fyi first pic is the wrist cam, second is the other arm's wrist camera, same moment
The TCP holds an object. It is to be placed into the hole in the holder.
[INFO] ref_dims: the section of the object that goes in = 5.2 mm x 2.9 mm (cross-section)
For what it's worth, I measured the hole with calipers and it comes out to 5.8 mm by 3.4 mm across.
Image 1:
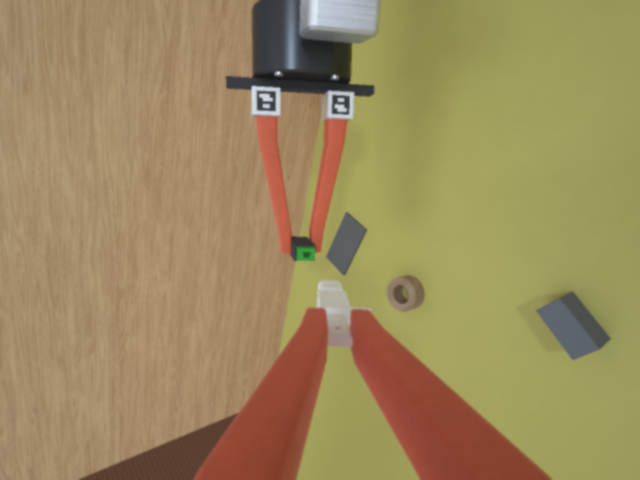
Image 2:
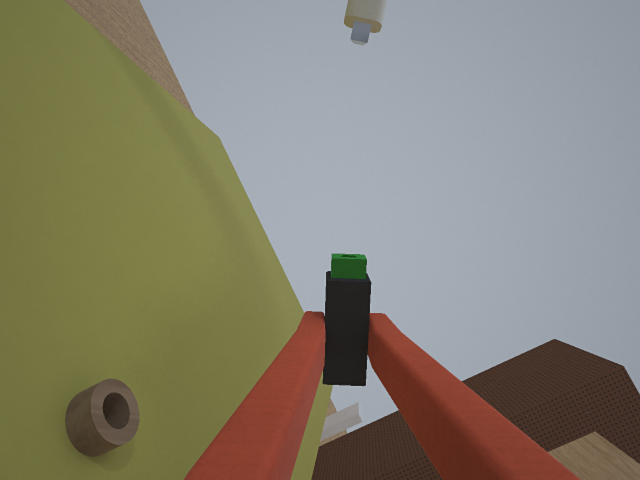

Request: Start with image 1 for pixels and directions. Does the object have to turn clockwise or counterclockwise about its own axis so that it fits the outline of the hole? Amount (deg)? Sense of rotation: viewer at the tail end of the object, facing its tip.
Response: Can't tell exactly from this view: somewhere between 10° clockwise and 19° counterclockwise. I'd look again from closer, or from another side.
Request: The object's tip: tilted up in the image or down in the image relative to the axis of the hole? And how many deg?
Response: 1° down
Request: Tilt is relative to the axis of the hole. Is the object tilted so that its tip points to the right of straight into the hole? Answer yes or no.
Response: yes
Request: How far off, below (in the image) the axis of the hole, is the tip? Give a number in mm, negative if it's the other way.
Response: 3
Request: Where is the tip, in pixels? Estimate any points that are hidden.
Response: (329, 287)
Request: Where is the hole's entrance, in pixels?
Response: (306, 254)
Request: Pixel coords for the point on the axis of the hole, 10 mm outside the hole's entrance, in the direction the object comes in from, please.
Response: (309, 258)
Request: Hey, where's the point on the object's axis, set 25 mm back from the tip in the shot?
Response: (332, 303)
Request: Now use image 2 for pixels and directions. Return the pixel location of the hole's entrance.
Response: (348, 256)
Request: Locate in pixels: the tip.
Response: (358, 42)
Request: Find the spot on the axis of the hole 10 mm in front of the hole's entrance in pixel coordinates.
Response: (350, 224)
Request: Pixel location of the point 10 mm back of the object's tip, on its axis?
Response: (366, 7)
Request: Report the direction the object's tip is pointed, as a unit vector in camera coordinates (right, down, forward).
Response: [-0.21, 0.96, 0.17]
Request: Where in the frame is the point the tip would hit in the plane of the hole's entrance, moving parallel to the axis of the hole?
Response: (349, 254)
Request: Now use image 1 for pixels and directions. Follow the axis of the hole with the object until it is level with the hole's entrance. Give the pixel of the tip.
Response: (305, 258)
